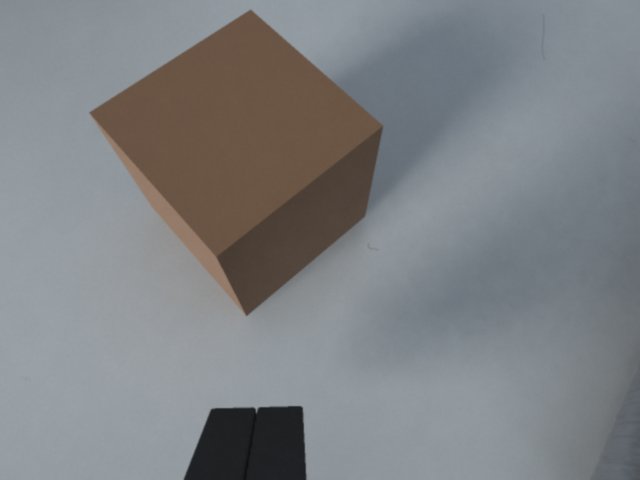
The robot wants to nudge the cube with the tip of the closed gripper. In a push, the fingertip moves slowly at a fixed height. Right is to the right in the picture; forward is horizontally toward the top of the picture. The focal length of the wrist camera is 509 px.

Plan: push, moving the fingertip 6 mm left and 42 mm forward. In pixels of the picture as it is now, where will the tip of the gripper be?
(236, 217)

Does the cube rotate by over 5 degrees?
Yes
